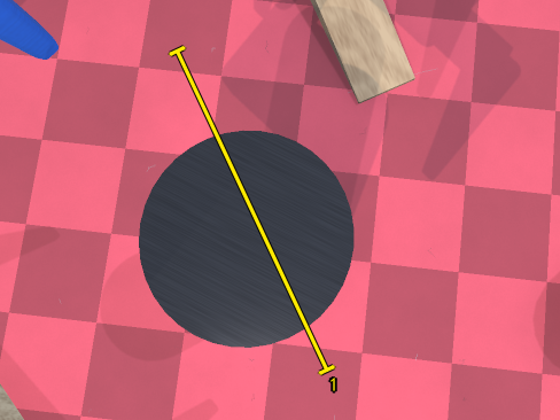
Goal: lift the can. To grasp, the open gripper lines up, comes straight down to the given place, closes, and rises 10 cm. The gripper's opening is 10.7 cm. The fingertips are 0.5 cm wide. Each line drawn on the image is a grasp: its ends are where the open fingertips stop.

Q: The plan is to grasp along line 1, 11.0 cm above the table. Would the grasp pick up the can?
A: Yes
